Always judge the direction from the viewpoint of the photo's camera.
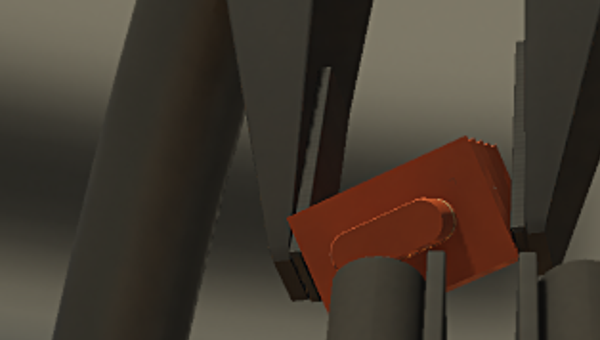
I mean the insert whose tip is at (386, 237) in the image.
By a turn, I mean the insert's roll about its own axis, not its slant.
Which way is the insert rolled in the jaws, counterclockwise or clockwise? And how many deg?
counterclockwise, 17°
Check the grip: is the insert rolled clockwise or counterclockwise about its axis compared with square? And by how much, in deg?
counterclockwise, 17°
